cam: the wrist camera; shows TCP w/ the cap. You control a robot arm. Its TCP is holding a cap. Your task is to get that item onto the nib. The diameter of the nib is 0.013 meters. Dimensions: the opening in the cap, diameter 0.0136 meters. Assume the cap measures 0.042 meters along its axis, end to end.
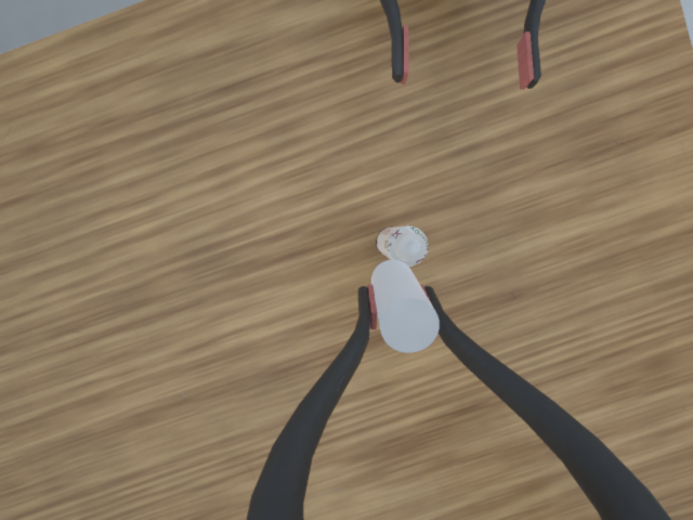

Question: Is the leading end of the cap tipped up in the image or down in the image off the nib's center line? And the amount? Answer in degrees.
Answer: up, 10°
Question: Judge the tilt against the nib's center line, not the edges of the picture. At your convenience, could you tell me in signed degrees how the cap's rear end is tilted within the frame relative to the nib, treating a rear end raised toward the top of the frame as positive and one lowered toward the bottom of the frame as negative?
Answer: -10°
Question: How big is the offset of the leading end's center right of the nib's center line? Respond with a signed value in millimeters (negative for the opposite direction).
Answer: -10
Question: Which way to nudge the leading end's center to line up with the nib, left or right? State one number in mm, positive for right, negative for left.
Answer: 10
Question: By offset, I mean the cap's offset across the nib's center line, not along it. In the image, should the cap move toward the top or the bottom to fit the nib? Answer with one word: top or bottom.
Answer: top
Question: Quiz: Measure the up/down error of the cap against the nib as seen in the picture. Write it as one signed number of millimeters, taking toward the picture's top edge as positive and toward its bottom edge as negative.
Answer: -12 mm
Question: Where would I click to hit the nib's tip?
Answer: [415, 248]
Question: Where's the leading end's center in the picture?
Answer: [392, 279]
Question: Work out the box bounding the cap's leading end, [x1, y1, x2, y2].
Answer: [371, 259, 413, 299]
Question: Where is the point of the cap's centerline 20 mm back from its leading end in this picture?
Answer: [399, 298]
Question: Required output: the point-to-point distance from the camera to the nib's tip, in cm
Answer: 14.6 cm
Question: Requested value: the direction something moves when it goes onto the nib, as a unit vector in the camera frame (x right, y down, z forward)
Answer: [0.00, -0.08, 1.00]
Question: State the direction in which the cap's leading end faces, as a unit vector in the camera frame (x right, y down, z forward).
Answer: [0.01, -0.25, 0.97]
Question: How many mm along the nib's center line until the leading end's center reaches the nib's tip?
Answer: Hard to tell from nearly end-on: roughly 0 to 12 mm. A side view would help.
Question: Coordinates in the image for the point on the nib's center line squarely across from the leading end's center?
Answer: [418, 249]
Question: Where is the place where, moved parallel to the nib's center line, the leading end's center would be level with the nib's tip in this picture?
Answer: [390, 277]
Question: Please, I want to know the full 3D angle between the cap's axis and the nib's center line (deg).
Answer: 10°
